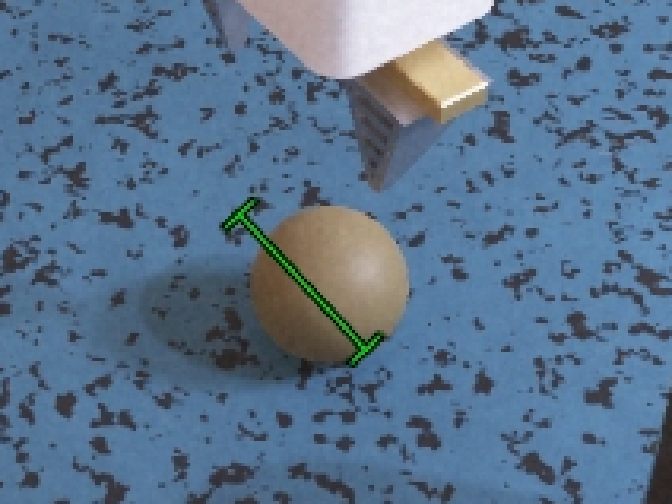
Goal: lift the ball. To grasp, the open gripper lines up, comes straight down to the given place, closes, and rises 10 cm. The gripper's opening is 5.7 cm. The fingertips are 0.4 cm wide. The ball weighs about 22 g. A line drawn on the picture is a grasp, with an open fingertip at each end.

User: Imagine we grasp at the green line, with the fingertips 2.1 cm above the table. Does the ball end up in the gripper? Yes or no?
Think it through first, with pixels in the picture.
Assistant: Open fingertips: (239, 214) and (365, 349)
Way in: clear.
The fingers overlap it by 1.9 cm from their tips.
Width at the pads: 3.9 cm
Once gripped, the pads press on it about 10° from head-on.
Weight: about 22 g
Center of mass: (329, 284), 0.6 cm horizontally from the middle of where it's gripped
The pads can hold that.
Answer: Yes
